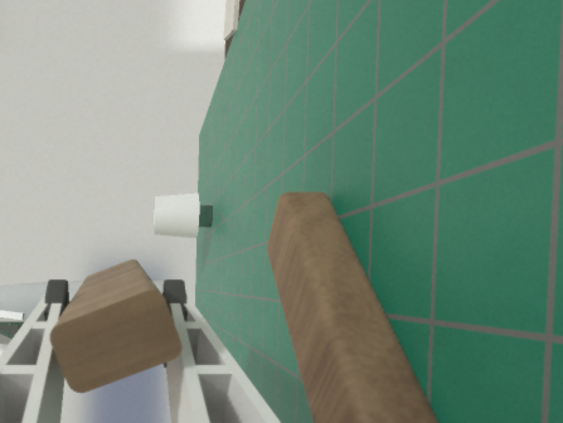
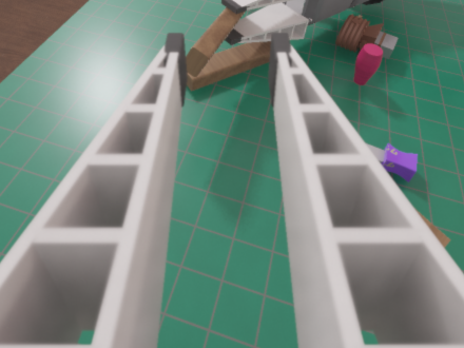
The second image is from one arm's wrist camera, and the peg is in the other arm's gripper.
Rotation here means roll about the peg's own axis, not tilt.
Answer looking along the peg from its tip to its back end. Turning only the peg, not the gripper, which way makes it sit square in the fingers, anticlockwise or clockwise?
anticlockwise
